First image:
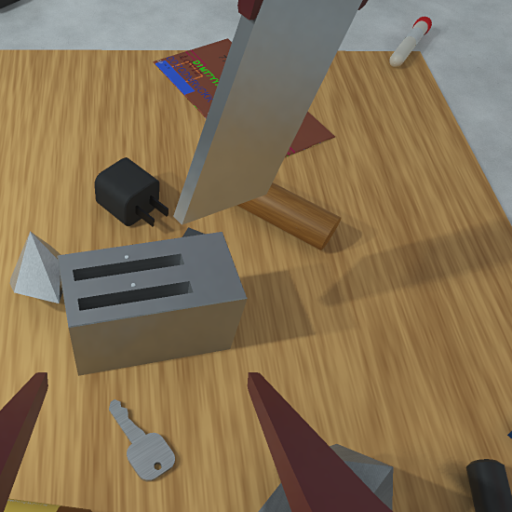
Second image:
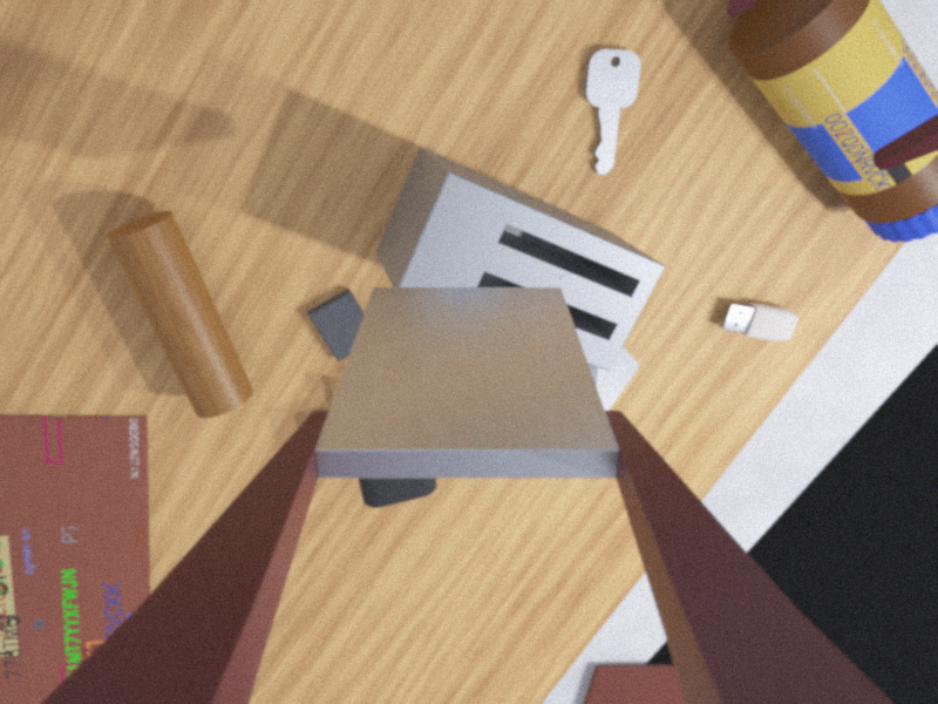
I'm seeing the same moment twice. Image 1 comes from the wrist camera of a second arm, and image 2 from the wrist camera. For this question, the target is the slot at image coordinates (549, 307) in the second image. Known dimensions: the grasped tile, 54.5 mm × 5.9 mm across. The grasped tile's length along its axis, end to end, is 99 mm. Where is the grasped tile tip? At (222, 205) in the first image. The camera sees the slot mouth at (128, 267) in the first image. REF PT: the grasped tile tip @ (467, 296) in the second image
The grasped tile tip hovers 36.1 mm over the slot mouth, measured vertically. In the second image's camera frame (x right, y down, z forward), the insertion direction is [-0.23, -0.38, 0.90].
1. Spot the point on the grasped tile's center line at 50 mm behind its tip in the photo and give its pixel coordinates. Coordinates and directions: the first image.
(266, 100)
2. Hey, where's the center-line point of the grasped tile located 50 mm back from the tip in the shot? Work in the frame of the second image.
(467, 361)
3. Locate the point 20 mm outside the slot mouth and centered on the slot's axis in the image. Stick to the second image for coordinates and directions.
(568, 327)
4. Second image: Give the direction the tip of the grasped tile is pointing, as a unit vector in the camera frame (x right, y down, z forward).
[0.00, -0.37, 0.93]
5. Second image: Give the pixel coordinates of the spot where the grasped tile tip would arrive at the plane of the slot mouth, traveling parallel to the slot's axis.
(442, 262)
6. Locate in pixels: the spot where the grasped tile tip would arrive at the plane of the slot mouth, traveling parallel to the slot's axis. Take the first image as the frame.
(211, 256)
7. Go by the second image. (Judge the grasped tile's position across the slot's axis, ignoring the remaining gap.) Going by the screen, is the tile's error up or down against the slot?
The error is up on the screen.
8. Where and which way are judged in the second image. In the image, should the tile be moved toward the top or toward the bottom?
Bottom
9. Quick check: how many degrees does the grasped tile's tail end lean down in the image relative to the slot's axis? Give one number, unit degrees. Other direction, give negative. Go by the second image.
-1
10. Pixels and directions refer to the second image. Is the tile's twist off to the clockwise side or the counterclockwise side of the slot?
counterclockwise
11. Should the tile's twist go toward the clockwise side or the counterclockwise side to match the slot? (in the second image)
clockwise
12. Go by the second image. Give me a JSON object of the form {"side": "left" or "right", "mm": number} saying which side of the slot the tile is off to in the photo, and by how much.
{"side": "left", "mm": 38.3}
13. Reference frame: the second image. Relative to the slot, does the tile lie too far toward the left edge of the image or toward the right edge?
It lies too far toward the left edge.
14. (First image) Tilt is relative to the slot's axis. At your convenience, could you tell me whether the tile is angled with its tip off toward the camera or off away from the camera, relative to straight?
Toward
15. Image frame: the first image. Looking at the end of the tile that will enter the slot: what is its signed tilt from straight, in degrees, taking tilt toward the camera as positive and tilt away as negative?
8°
